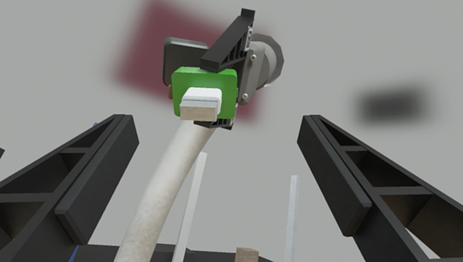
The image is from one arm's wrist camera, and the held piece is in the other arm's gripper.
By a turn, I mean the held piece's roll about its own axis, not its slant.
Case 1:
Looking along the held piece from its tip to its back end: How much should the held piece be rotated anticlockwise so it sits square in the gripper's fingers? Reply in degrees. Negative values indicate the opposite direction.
-7
